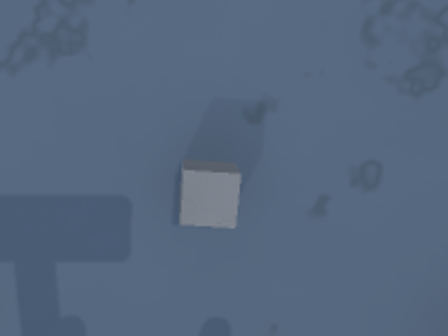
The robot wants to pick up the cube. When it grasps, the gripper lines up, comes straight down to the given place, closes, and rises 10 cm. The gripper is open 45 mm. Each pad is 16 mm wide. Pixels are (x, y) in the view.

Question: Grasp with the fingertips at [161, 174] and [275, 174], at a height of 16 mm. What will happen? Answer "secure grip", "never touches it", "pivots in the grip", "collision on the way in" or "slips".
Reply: secure grip
